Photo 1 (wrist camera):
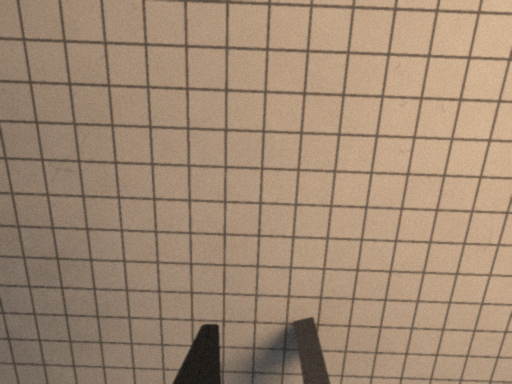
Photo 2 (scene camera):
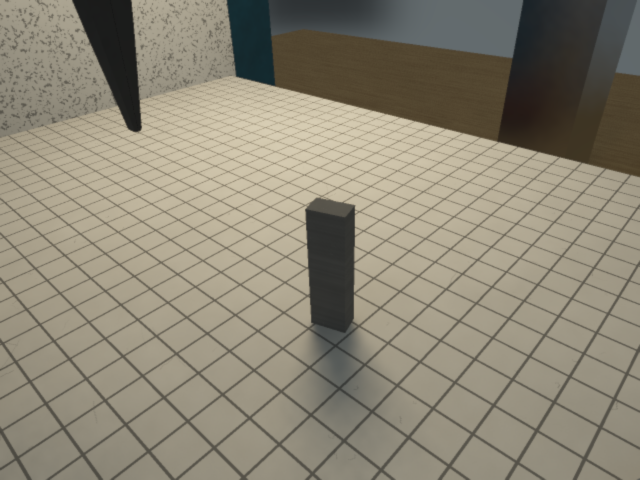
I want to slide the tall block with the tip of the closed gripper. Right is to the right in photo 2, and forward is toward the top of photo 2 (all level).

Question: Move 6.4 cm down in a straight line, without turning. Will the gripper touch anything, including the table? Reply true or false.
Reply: false
